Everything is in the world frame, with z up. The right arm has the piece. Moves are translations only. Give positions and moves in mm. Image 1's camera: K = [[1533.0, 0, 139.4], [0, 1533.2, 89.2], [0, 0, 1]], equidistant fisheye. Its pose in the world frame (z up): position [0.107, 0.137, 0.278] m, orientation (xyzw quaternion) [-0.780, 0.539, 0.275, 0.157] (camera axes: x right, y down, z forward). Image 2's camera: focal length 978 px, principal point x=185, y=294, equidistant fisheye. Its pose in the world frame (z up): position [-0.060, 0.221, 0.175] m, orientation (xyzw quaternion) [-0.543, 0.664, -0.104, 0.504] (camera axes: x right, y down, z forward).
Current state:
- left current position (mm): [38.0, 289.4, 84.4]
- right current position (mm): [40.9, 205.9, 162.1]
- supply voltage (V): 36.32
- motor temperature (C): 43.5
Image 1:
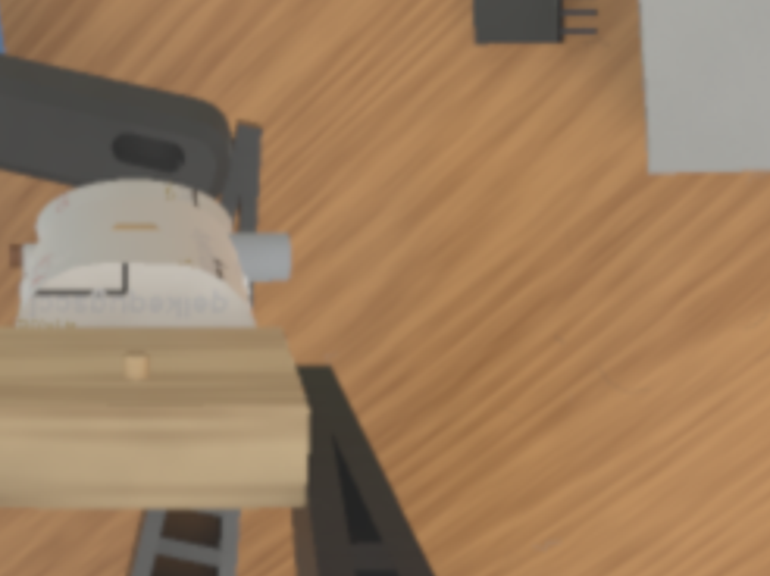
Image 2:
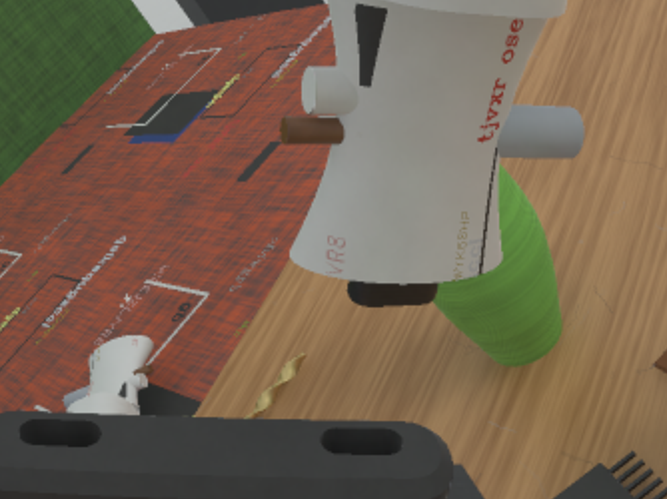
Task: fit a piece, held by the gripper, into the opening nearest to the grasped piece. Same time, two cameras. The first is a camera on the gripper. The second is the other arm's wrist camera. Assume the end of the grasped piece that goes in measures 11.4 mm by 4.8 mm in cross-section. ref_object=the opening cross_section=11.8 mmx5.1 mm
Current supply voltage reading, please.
36.32 V
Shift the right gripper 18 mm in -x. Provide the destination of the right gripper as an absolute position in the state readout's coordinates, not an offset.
[22.9, 205.9, 162.1]
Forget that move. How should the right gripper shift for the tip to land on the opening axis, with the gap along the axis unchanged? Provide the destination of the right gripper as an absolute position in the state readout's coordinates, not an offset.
[42.4, 206.1, 162.2]
